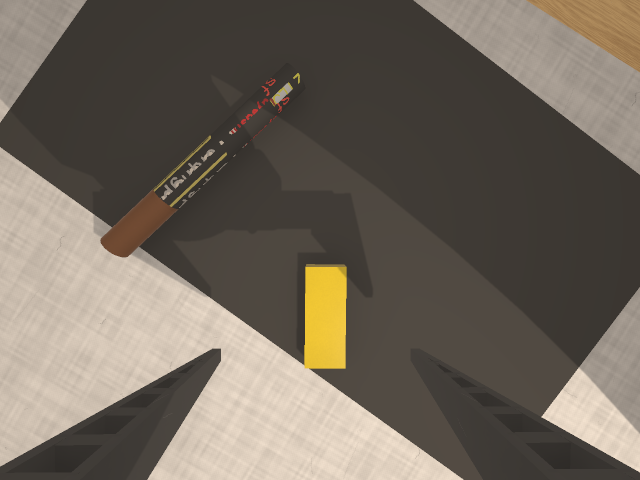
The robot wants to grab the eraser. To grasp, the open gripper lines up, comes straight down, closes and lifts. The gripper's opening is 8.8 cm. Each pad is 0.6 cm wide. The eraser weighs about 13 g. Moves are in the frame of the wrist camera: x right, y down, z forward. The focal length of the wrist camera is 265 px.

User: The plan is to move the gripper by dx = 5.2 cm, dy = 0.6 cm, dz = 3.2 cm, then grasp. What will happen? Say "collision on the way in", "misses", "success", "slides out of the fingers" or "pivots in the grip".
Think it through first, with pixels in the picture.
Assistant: Open fingertips: [330, 341] and [480, 341]
Their height above the table: 0.7 cm
Way in: a finger hits the eraser at [324, 340].
Answer: collision on the way in

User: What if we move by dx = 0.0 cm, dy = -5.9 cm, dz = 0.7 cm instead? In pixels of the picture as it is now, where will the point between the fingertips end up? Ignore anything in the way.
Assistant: [316, 228]

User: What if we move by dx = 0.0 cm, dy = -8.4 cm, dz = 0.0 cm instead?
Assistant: [316, 173]

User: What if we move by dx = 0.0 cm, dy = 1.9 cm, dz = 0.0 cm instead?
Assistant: [316, 394]

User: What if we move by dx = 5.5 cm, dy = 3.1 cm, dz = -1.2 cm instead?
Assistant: [446, 441]
